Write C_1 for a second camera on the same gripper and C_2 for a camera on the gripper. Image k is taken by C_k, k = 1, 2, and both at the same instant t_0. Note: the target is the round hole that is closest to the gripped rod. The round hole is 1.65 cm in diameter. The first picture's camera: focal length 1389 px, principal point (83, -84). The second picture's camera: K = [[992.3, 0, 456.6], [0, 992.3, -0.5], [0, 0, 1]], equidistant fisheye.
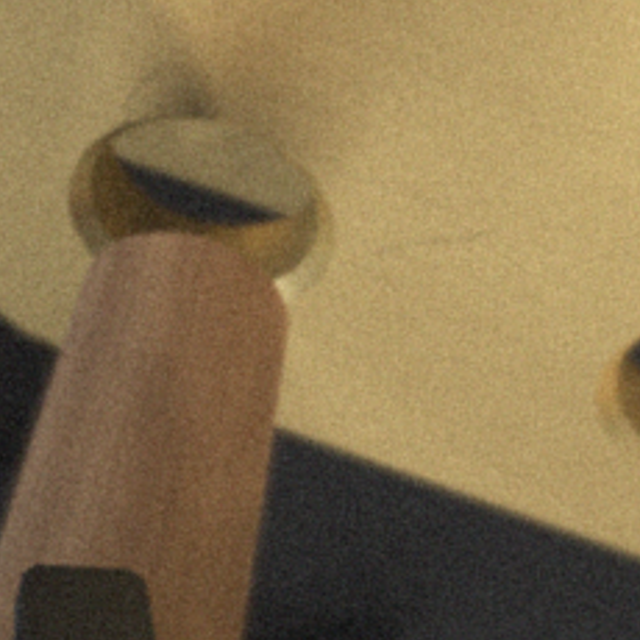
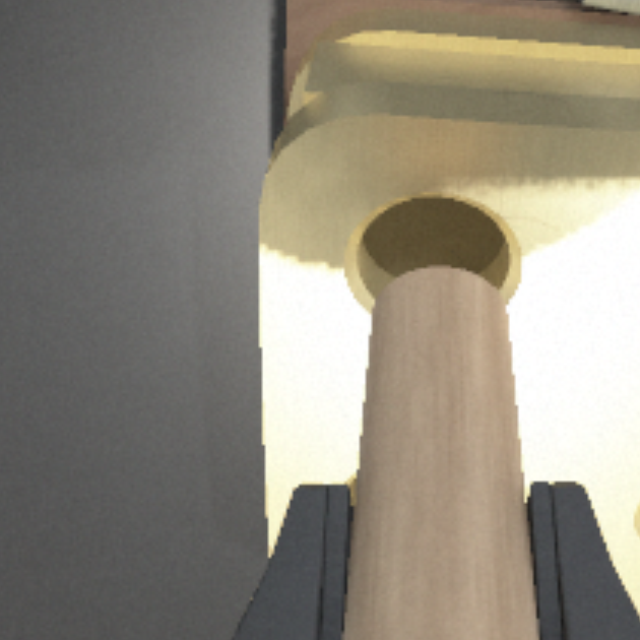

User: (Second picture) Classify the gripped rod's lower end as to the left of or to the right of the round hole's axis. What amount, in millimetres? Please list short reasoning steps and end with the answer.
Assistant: Tip at (440, 310), round hole at (433, 268)
Gap along the axis ≈ 6.7 mm
Pushed straight in, it lands at (439, 272)
Its miss has a component of 6.2 px to the right
Scale that way ≈ 9.44 px/mm
Offset = 6.2 / 9.44 = 0.7 mm
=> 0.7 mm right
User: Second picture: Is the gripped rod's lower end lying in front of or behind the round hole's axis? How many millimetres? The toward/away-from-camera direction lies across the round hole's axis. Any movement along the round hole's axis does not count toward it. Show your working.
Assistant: The second picture: tip at (440, 310), round hole at (433, 268)
The first picture: tip at (189, 287), round hole at (198, 220)
Let g be the gap along the axis, d the offset away from the second picture's camera, and s the offset to the right in the second picture
s ≈ 0.7 mm
In the second picture it looks 4.3 mm out along the axis: 0.58 g + 0.82 d = 4.3
In the first picture it looks 4.4 mm out along the axis: 0.72 g - 0.69 s = 4.4
Solving: g = 6.8 mm, d = 0.4 mm
=> 0.4 mm behind
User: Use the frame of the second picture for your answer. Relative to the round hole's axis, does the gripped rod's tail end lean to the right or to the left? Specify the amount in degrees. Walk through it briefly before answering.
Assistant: Tip at (440, 310)
30 mm back along its center line: (440, 543)
If it were straight, that would be at (442, 541)
The difference has a component of 1.9 px to the left
At about 13.09 px/mm, that's 1.9 / 13.09 = 0.1 mm
Its tail end leans asin(0.1 / 30) = 0° that way
=> 0°
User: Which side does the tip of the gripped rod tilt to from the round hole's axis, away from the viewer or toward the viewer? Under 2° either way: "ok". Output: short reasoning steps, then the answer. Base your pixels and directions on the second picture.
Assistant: If it were straight, the gripped rod would be seen about 38° from end-on
It's seen about 38° from end-on
Its tail end leans 38 - 38 = 0°
=> ok
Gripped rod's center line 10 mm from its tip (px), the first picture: (159, 413)
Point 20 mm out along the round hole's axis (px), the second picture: (433, 395)
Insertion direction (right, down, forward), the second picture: [-0.02, -0.34, 0.94]
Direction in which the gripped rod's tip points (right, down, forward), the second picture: [-0.01, -0.34, 0.94]
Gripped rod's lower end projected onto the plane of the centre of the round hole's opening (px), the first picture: (207, 216)
